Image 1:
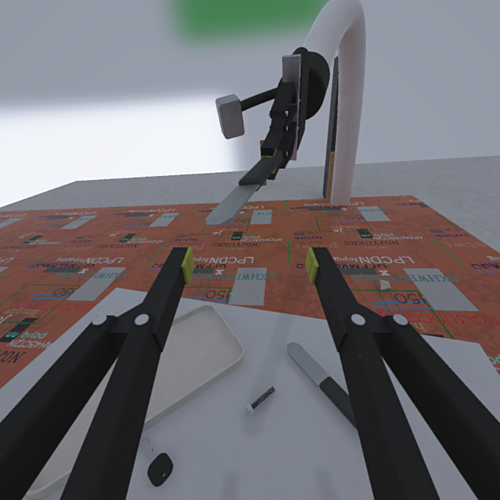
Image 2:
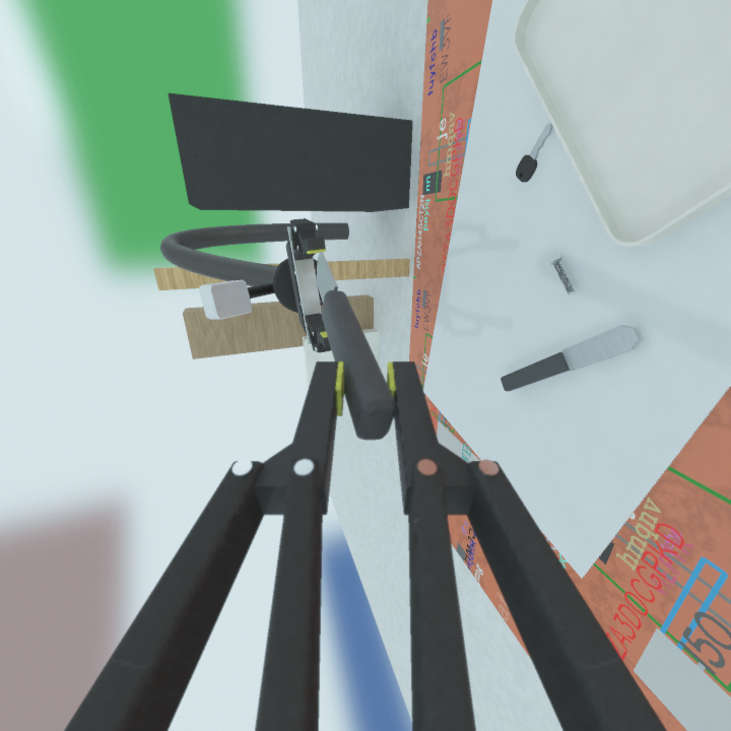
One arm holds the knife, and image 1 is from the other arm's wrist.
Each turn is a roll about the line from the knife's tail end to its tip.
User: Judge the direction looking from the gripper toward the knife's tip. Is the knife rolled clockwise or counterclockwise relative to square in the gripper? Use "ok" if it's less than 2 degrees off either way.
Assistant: Clockwise

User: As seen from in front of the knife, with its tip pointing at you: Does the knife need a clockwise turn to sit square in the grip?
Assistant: Yes

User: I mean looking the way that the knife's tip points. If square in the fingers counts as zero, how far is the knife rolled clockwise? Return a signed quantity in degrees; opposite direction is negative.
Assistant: +11.6

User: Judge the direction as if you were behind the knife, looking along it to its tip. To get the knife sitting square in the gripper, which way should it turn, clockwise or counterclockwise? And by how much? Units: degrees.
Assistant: 11.6 degrees counterclockwise
